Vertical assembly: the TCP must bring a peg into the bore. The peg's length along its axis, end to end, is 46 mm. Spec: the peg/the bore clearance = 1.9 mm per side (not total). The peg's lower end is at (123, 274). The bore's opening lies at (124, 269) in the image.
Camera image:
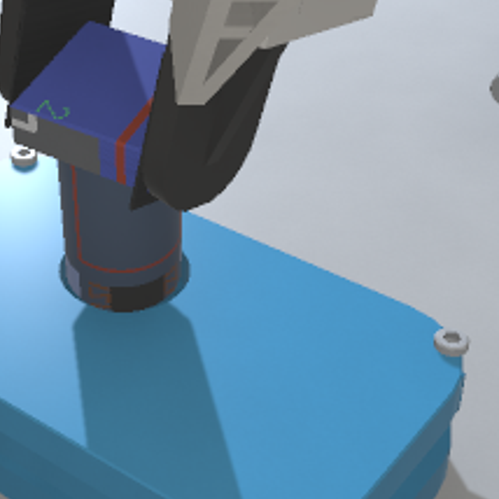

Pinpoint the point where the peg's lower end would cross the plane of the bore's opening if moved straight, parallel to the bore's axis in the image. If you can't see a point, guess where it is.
(123, 290)
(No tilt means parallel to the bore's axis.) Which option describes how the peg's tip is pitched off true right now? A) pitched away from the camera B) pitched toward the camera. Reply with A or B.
A
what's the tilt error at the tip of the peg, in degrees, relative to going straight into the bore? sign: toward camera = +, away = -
-10°
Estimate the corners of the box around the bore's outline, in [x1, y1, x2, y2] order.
[59, 229, 190, 311]
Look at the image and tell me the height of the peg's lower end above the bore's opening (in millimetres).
3.6 mm
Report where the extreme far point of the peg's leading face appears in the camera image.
(122, 240)
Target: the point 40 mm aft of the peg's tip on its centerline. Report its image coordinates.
(117, 109)
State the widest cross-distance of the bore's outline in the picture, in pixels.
131 px
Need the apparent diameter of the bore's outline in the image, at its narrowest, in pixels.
82 px
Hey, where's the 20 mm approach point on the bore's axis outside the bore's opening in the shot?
(122, 181)
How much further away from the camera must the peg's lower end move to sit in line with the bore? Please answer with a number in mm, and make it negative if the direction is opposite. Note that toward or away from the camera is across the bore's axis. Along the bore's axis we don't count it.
6.1
